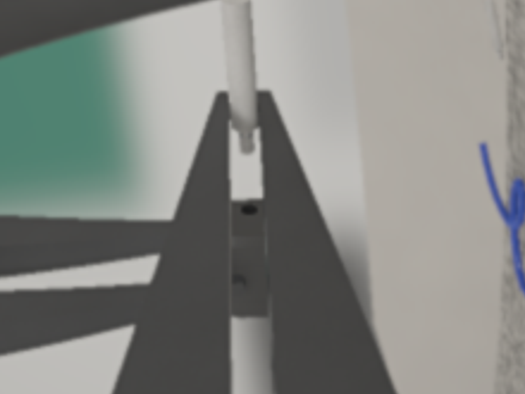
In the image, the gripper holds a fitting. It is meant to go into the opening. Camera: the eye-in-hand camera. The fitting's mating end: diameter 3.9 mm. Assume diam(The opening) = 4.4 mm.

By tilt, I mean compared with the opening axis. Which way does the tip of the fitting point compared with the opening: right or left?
Right
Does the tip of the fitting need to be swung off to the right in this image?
No.
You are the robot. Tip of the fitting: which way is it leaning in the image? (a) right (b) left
a
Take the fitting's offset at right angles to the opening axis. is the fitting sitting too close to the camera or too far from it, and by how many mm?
too close to the camera, 2.8 mm
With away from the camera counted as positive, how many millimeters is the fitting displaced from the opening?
-2.8 mm
